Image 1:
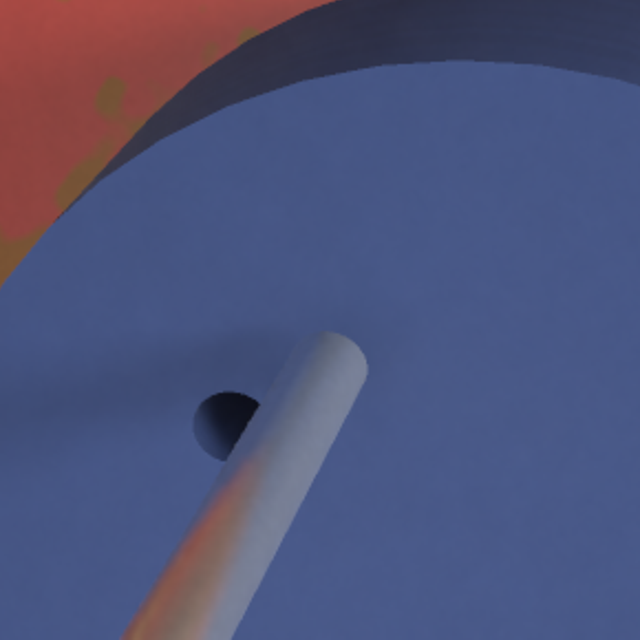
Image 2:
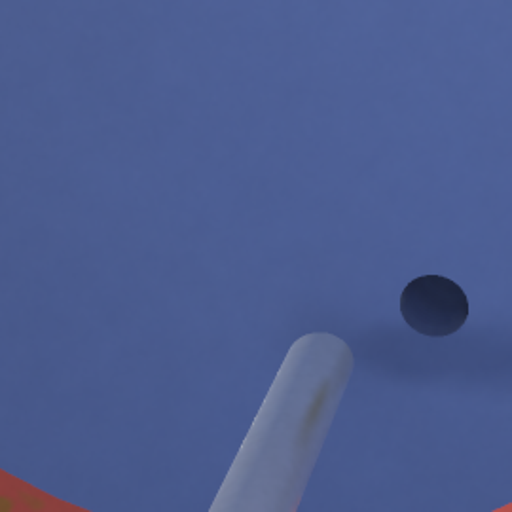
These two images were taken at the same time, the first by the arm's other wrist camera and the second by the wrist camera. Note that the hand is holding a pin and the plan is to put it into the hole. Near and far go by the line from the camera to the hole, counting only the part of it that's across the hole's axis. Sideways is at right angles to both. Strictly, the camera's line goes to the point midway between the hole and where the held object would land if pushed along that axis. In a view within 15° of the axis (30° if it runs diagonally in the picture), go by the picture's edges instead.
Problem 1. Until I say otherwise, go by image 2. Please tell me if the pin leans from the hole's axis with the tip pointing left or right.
Left

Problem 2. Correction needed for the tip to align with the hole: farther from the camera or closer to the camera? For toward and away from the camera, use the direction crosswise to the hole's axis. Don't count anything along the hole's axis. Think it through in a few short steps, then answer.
Image 2: tip at [320, 362], hole at [434, 306]
Image 1: tip at [329, 365], hole at [232, 427]
Let g be the gap along the axis, d the offset away from image 2's camera, and s the offset to the right in image 2
s ≈ -5.5 mm
In image 2 it looks 7.2 mm out along the axis: 0.52 g + 0.85 d + 0.03 s = 7.2
In image 1 it looks -6.0 mm out along the axis: 0.54 g - 0.82 d + 0.2 s = -6.0
Solving: g = 2.1 mm, d = 7.4 mm
Answer: Closer

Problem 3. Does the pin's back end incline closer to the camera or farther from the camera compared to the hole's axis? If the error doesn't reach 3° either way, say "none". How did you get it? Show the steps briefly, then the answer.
If it were straight, the pin would be seen about 35° from end-on
It's seen about 29° from end-on
Its back end leans 35 - 29 = 6° closer to the camera, so its tip points farther from the camera
Answer: Closer

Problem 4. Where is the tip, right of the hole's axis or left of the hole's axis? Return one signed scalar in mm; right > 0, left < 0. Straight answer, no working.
-5.5
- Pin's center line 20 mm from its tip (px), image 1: [218, 563]
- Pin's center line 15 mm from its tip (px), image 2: [273, 465]
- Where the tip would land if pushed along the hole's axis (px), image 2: [328, 348]
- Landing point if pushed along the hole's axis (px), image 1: [336, 350]
